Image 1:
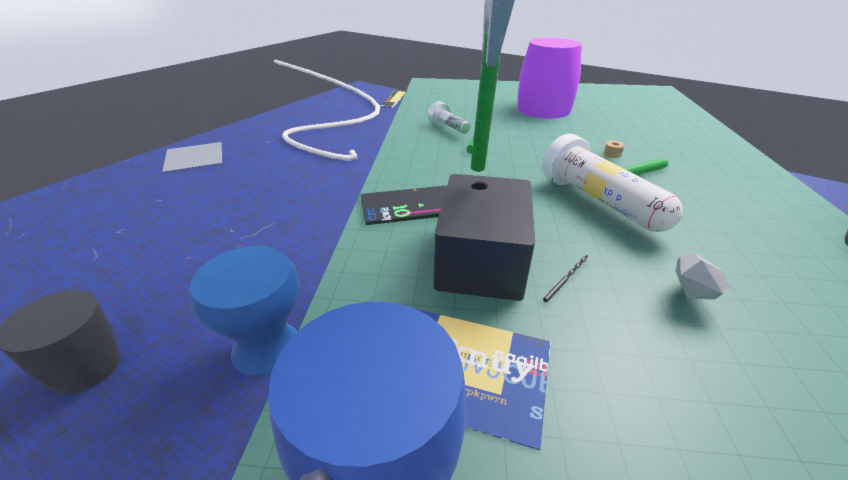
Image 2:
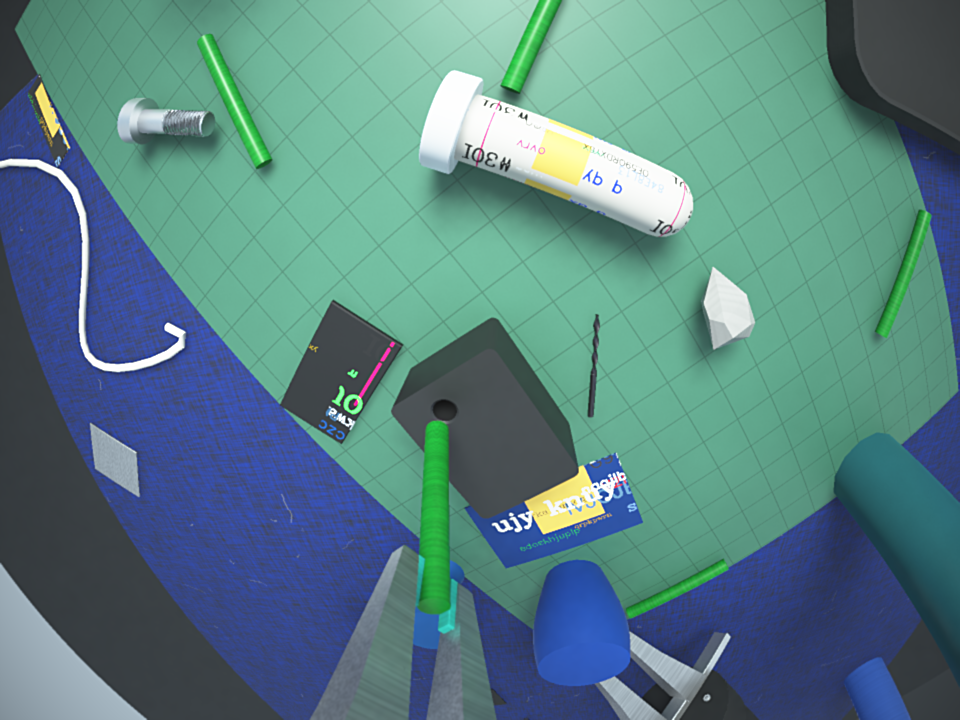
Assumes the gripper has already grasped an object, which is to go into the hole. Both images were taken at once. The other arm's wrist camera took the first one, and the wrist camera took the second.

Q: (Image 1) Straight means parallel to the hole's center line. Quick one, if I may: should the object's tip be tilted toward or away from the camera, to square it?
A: Toward

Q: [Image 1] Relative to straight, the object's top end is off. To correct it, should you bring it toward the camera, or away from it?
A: away

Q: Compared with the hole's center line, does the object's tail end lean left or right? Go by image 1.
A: Right

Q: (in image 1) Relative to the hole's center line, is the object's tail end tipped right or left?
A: Right

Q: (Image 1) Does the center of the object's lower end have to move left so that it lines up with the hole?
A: No

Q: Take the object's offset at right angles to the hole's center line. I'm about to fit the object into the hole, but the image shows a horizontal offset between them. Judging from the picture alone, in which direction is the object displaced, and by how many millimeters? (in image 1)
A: Left, 1.6 mm.

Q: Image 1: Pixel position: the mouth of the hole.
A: (478, 185)

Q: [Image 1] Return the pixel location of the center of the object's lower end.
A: (477, 167)

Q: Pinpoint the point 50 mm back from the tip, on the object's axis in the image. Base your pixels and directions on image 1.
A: (488, 82)

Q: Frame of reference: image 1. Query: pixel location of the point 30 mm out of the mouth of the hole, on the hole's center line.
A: (483, 137)

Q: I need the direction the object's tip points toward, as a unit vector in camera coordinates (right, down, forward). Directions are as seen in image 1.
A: [-0.01, 0.70, 0.71]

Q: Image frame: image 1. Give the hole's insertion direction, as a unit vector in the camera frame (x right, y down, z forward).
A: [0.00, 0.81, 0.59]

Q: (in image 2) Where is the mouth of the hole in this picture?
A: (444, 411)

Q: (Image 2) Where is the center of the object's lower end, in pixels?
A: (437, 429)

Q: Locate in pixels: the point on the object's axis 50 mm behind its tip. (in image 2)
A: (434, 537)

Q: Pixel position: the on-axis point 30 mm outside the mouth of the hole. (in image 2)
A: (433, 456)

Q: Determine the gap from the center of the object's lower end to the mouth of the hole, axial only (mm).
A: 11.7 mm

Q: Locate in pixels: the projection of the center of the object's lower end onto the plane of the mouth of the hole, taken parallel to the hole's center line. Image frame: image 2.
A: (441, 414)

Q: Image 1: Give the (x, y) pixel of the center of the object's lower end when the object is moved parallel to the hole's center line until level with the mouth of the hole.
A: (476, 185)

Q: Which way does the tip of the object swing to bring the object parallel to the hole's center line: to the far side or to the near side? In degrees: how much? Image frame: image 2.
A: Far side, 5°

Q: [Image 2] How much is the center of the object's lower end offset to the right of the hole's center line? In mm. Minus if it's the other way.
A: -0.9

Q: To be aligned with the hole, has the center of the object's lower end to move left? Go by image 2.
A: No

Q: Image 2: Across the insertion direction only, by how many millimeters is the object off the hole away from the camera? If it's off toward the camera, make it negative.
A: +1.4 mm

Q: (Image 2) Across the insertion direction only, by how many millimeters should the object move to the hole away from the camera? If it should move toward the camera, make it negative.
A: -1.4 mm
